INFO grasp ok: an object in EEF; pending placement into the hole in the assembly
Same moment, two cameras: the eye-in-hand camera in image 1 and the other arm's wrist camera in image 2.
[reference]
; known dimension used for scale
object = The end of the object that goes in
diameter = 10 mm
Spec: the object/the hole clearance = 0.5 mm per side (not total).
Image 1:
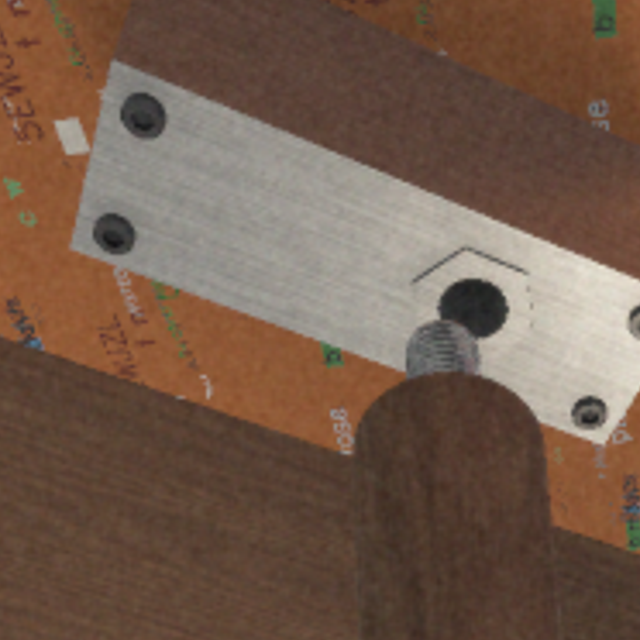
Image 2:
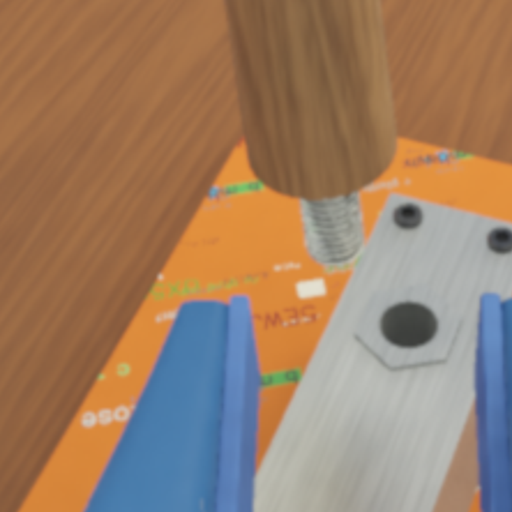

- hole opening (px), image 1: x=473, y=309
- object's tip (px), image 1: x=442, y=350
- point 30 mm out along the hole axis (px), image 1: x=471, y=437
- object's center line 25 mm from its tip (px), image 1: x=449, y=466
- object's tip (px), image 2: x=335, y=246
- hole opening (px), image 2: x=408, y=324
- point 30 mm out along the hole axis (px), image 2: x=409, y=216
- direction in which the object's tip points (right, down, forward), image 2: [0.06, 0.73, 0.68]
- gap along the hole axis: 27.8 mm
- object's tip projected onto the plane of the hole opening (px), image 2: x=340, y=346
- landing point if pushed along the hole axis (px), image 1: x=446, y=233
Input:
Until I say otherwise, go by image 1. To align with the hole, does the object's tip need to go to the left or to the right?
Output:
right
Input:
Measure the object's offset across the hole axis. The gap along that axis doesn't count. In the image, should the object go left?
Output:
No
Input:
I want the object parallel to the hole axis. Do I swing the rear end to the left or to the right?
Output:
left
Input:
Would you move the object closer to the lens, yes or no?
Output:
No
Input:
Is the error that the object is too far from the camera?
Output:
No
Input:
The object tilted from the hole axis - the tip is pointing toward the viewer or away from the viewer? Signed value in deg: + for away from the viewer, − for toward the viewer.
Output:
3
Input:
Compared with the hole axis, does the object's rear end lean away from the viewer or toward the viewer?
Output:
toward
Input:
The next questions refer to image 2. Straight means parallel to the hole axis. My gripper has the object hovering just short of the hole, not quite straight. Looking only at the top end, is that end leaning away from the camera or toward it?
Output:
Away from the camera.
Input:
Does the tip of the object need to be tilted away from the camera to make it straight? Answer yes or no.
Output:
yes
